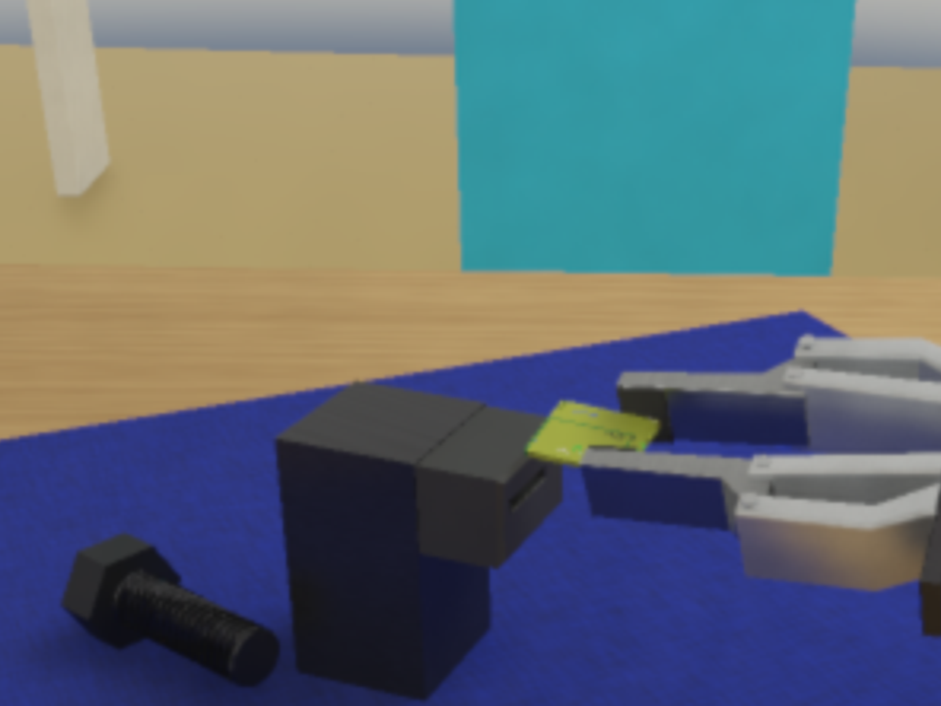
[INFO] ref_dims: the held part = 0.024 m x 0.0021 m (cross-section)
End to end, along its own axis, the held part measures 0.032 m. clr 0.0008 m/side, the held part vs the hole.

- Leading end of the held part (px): (543, 427)
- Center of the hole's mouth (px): (528, 489)
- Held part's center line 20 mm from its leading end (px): (605, 441)
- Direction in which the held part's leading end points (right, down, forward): [-0.91, -0.24, 0.33]
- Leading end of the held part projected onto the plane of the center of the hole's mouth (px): (532, 425)
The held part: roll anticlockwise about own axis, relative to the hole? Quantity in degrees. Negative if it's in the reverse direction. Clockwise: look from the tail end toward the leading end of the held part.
16
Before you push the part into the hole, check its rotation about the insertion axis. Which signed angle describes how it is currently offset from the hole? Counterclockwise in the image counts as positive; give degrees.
+16°
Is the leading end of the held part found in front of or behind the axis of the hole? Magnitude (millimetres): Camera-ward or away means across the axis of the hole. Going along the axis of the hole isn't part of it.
Hard to tell from this view: probably between 9.0 mm in front and 3.0 mm behind. I'd look again from closer, or from another side.
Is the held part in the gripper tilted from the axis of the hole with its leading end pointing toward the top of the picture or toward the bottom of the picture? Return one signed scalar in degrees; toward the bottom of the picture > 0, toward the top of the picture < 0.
-2
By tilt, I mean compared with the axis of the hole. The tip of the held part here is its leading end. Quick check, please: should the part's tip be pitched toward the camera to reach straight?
Yes
